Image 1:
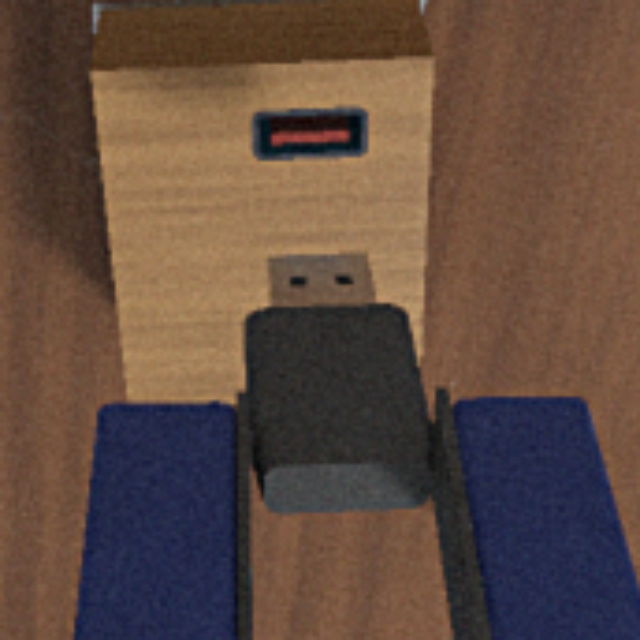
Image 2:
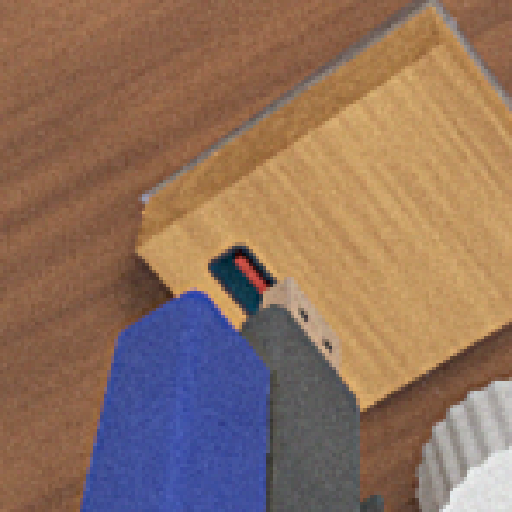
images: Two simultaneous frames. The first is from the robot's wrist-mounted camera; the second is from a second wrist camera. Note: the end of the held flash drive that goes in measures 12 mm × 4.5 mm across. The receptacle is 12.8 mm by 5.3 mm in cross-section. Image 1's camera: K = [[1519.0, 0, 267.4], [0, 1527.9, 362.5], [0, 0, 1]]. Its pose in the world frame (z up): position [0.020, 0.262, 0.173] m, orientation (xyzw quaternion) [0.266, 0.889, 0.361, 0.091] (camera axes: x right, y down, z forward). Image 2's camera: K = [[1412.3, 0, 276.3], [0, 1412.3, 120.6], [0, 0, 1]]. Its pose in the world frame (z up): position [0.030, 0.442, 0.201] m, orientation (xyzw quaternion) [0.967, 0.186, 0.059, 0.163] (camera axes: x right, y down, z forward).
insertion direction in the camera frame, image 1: [-0.03, -0.62, 0.78]
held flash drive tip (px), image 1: (317,269)
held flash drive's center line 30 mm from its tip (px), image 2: (295,451)
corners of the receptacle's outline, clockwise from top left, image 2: (211,266), (241,247), (294,310), (265,329)
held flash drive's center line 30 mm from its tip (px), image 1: (340,433)
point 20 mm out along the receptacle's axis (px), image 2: (247,364)
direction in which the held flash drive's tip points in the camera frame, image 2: [0.04, -0.37, 0.93]
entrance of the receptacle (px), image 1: (310,134)

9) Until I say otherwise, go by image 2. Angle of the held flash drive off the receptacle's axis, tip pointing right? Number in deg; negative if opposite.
+1
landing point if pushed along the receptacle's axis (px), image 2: (302,257)
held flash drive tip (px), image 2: (302,316)

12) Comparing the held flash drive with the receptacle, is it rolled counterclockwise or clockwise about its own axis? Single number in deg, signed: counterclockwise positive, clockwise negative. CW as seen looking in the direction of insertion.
-2
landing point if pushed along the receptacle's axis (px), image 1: (310,195)
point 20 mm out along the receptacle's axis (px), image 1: (318,223)

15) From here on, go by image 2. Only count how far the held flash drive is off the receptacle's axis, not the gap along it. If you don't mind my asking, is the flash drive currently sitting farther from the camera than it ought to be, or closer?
closer

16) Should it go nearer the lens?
No
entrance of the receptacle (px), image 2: (253,288)

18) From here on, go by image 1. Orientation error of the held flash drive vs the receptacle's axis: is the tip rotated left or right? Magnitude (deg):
left, 2°

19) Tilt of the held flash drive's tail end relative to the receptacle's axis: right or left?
right

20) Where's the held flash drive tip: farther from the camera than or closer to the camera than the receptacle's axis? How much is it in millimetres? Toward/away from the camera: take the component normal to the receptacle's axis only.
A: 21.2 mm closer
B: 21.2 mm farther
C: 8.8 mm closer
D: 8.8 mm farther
D
